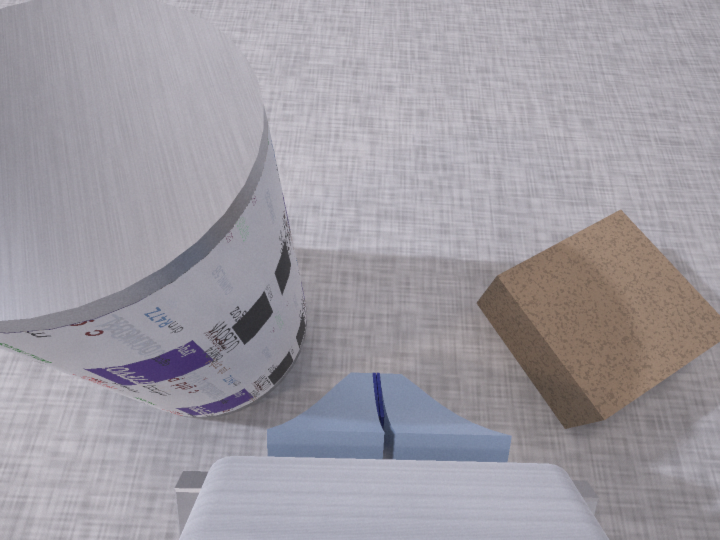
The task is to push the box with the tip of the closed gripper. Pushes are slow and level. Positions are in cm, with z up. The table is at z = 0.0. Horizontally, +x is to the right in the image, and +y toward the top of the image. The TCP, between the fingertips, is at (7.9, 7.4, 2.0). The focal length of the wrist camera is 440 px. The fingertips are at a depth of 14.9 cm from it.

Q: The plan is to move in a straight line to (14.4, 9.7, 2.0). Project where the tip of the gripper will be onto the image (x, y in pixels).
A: (551, 324)

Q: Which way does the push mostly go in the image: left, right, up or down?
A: right

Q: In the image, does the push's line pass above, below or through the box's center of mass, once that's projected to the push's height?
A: Through it

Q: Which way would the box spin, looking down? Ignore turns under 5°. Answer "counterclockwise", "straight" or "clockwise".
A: straight

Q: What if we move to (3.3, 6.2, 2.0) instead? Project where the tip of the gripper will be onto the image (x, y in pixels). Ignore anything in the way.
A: (233, 424)
